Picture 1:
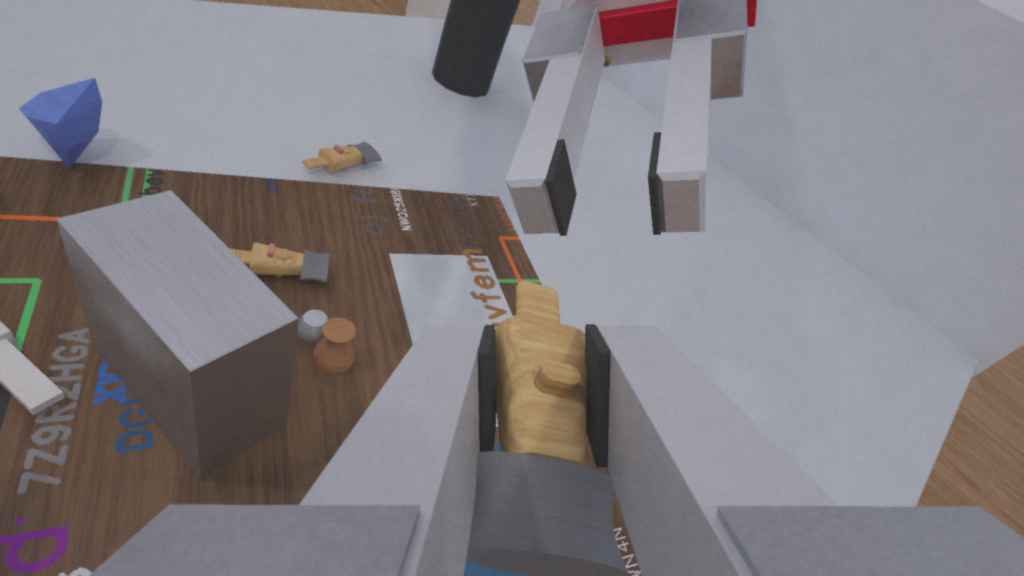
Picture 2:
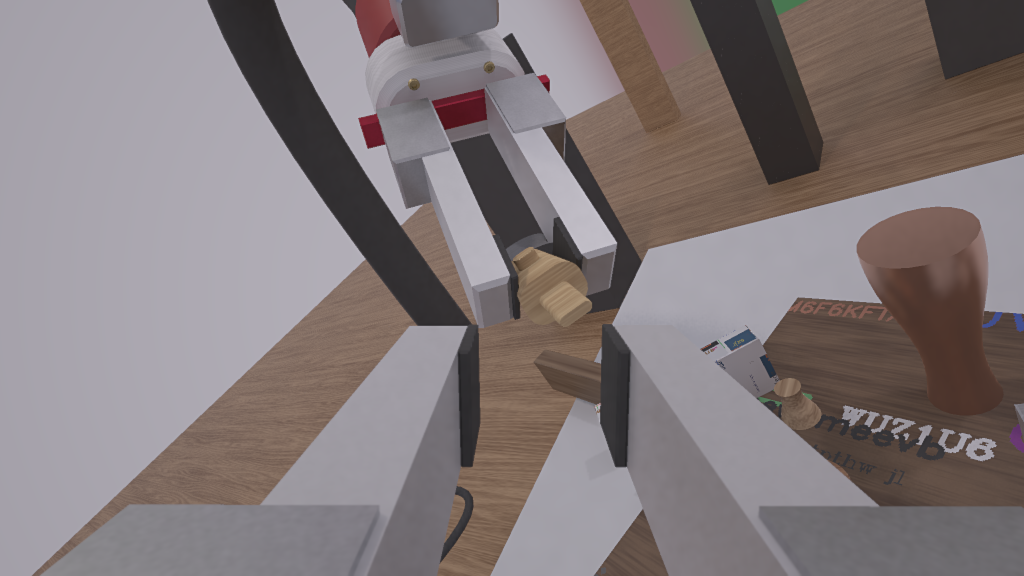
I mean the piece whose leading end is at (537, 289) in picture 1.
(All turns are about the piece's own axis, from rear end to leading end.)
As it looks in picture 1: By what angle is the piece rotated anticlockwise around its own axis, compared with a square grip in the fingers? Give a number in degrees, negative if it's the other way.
-20
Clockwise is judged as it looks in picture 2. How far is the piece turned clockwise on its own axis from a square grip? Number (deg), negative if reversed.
-20
